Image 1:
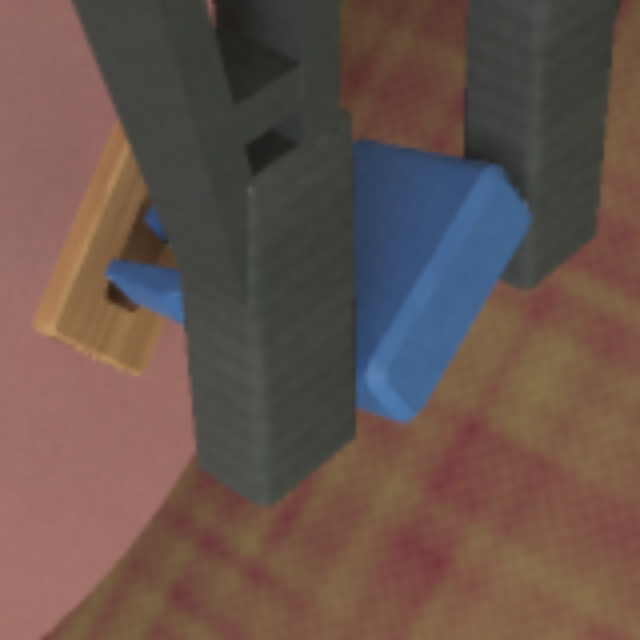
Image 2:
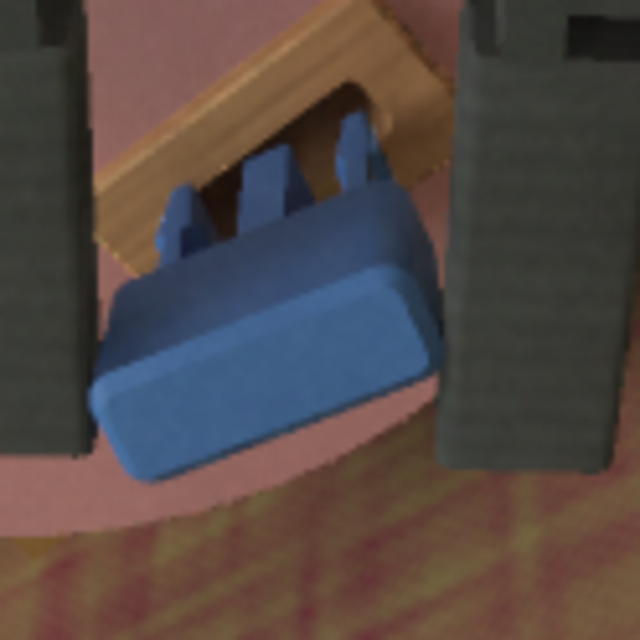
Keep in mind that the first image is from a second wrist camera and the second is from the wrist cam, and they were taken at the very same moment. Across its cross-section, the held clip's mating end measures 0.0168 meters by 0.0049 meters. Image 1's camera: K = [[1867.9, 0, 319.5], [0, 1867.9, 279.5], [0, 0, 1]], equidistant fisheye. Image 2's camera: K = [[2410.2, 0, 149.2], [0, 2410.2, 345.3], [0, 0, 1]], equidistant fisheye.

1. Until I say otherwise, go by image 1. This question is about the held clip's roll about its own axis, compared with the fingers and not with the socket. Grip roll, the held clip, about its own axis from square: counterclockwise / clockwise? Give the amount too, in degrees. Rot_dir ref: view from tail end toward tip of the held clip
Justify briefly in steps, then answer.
Across its tip, its midline runs from (119, 288) to (209, 151)
Square in the fingers, that would run from (102, 260) to (224, 178)
So it's rolled about 25° counterclockwise
So: 25° counterclockwise
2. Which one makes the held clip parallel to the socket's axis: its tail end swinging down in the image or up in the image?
down
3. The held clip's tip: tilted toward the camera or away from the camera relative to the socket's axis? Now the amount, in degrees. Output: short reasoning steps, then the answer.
Tip at (164, 218)
30 mm back along its center line: (421, 285)
If it were straight, that would be at (453, 307)
The difference has a component of 32.1 px toward the camera
At about 6.02 px/mm, that's 32.1 / 6.02 = 5.3 mm
Its tail end leans asin(5.3 / 30) = 10° that way, so its tip points away from the camera
So: 10° away
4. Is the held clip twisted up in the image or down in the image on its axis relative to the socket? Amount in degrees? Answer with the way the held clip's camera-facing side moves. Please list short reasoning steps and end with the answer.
Across its tip, its midline runs from (119, 288) to (209, 151)
Matched to the socket, that would run from (132, 298) to (197, 140)
So it's rolled about 14° up in the image
So: 14° up
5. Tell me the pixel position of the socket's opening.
(156, 216)
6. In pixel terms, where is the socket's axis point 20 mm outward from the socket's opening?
(341, 272)
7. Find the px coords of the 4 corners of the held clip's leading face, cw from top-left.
(195, 134), (223, 167), (134, 303), (103, 272)
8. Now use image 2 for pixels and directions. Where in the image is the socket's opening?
(278, 172)
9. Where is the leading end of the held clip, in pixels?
(280, 179)
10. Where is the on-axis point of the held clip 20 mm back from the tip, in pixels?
(272, 290)
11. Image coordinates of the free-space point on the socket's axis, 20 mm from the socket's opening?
(304, 321)
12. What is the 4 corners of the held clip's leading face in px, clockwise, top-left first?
(170, 189), (364, 109), (391, 168), (198, 247)
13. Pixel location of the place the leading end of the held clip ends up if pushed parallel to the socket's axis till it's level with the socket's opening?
(279, 173)
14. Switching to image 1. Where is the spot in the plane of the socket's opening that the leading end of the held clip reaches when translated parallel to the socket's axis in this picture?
(157, 216)
